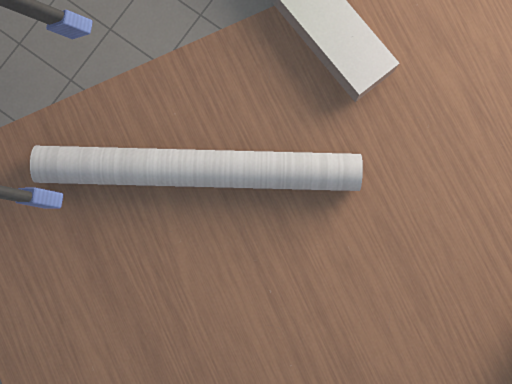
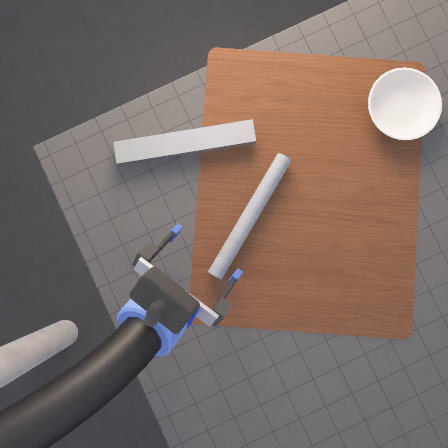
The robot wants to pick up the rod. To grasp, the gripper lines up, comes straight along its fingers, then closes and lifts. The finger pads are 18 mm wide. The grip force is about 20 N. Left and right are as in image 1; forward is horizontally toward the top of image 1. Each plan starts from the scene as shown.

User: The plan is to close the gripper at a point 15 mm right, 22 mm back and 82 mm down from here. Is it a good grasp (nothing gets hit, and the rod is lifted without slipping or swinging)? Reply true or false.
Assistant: false

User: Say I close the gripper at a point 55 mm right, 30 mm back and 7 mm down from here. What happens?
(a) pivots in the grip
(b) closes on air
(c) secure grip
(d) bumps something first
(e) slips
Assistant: e

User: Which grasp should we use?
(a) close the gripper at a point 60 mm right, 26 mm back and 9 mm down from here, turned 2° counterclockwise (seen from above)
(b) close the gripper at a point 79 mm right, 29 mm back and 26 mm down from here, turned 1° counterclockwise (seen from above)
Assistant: (b)
